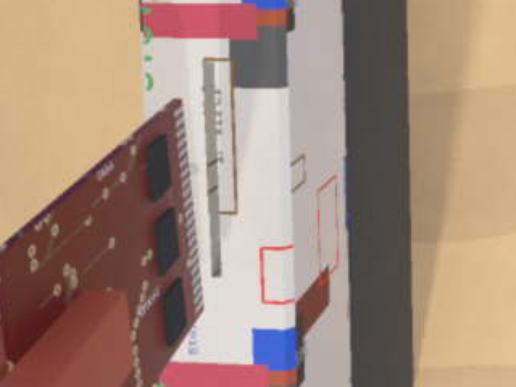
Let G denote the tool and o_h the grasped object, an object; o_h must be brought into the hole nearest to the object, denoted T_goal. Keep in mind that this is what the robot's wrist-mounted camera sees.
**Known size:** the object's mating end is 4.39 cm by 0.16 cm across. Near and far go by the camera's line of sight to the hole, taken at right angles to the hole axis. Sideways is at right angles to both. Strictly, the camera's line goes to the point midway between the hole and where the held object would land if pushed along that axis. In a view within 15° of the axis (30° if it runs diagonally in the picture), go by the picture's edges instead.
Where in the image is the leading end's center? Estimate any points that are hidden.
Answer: (189, 206)
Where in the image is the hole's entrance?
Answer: (212, 170)
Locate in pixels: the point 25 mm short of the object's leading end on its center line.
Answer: (128, 277)
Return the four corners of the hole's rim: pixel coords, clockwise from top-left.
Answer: (203, 61), (214, 62), (221, 277), (211, 277)
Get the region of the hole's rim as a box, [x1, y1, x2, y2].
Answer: [203, 61, 221, 277]
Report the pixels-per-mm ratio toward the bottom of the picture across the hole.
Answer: 5.0
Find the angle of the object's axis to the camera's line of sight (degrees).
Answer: 34 degrees
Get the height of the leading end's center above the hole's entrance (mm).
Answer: 9.9 mm
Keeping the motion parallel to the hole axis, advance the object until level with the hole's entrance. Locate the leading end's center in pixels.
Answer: (214, 188)
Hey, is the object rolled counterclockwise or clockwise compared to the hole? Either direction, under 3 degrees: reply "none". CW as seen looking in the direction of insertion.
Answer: none
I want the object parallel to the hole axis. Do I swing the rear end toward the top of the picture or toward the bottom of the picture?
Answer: Up
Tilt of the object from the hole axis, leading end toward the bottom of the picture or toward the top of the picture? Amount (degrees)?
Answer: Up, 9 degrees
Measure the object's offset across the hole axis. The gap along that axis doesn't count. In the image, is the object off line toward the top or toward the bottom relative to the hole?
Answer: Toward the bottom
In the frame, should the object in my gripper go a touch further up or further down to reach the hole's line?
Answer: up
